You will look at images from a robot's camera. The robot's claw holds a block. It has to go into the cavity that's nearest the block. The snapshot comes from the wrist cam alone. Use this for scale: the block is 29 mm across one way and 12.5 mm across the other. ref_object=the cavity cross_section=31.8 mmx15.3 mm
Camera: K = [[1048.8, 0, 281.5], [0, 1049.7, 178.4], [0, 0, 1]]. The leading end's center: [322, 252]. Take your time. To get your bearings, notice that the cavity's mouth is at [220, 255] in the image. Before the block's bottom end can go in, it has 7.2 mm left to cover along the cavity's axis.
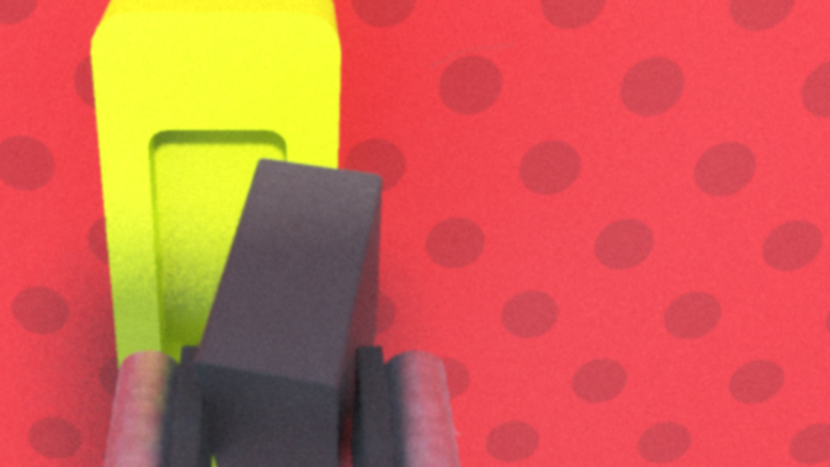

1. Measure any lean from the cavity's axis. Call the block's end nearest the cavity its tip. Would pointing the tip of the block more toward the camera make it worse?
Yes
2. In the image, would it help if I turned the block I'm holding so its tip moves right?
No
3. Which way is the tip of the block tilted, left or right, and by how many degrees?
Right, 12.4 degrees
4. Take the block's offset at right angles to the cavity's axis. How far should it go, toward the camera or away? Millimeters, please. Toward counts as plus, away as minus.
-4.9 mm
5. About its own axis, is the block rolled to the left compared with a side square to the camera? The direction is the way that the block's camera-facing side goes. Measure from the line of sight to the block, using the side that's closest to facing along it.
Yes
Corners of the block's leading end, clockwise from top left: [256, 156], [383, 174], [376, 333], [272, 315]
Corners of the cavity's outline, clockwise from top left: [146, 129], [287, 129], [286, 367], [161, 367]
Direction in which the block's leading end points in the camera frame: [0.22, -0.76, 0.61]
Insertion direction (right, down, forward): [0.00, -0.45, 0.89]
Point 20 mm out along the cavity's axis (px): [210, 360]
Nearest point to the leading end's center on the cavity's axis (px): [217, 289]
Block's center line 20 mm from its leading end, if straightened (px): [329, 366]
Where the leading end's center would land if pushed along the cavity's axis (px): [319, 220]
